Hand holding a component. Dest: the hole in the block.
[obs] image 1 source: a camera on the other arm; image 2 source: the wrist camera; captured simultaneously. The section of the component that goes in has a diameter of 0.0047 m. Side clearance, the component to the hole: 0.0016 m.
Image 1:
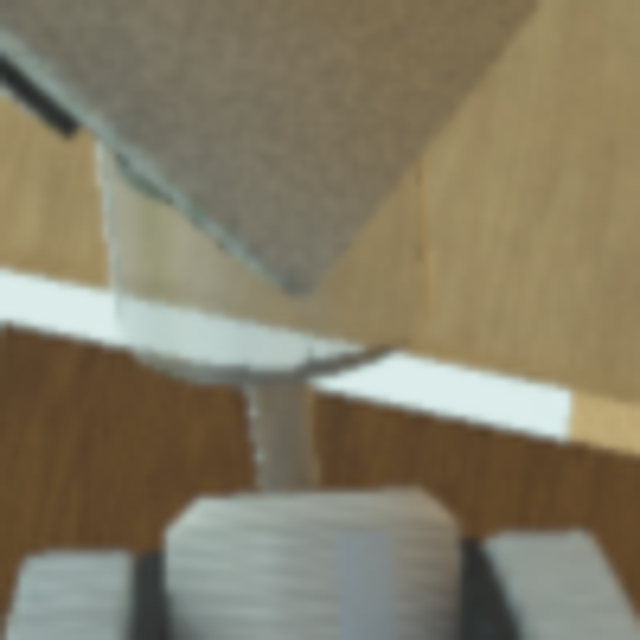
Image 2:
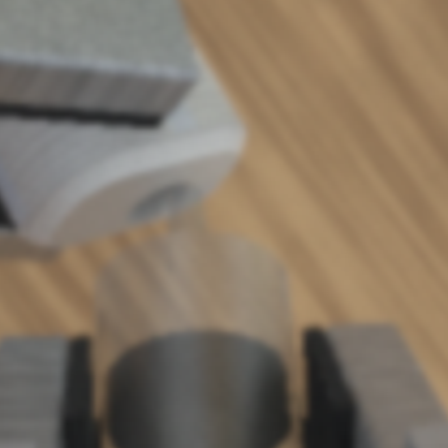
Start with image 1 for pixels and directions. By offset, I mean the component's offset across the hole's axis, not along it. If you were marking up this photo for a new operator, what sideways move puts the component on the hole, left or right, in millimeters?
Right, 3 mm

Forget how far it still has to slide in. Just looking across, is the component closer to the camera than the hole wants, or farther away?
farther away

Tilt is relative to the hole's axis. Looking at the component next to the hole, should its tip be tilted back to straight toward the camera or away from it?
Its tip should be tilted back toward the camera.

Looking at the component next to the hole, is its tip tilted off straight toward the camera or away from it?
Its tip is tilted off away from the camera.

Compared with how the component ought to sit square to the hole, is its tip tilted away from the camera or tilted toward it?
Away from the camera
